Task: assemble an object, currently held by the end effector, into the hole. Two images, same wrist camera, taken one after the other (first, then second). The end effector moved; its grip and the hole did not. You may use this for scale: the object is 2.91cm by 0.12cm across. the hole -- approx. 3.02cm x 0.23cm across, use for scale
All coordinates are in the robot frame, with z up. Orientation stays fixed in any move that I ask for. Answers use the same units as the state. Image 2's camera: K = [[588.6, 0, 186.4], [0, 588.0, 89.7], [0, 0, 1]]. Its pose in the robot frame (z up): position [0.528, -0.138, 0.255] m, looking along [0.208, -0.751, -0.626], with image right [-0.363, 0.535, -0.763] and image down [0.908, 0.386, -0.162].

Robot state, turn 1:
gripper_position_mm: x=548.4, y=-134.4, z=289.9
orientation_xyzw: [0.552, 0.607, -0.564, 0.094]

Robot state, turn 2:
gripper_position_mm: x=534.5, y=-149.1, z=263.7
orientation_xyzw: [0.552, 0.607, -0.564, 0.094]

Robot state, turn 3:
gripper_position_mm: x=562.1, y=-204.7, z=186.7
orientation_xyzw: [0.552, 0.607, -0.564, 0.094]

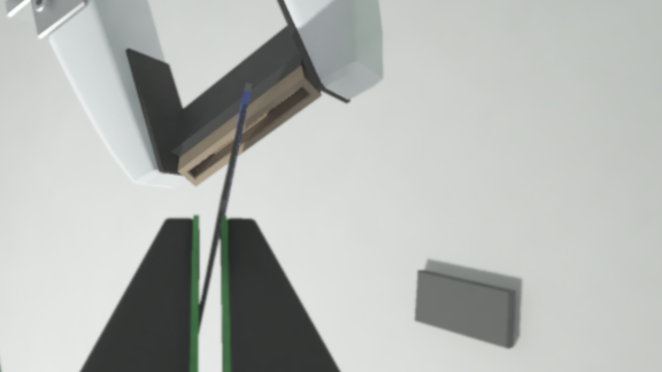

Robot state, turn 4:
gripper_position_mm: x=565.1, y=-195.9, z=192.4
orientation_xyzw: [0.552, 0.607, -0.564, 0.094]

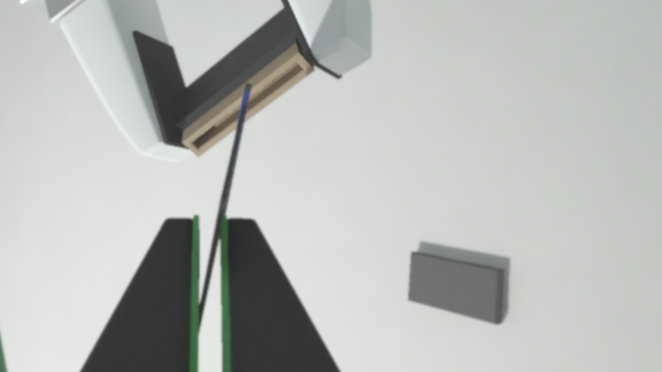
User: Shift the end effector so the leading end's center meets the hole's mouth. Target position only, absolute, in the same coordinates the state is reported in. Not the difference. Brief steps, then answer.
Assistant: Now at x=565.1, y=-195.9, z=192.4
Move by x=-6.3, y=-9.1, z=-7.2
x: 565.1 - 6.3 = 558.8
y: -195.9 - 9.1 = -205.0
z: 192.4 - 7.2 = 185.2
Answer: x=558.8, y=-205.0, z=185.2
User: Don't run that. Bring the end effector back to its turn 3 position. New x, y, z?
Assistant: x=562.1, y=-204.7, z=186.7
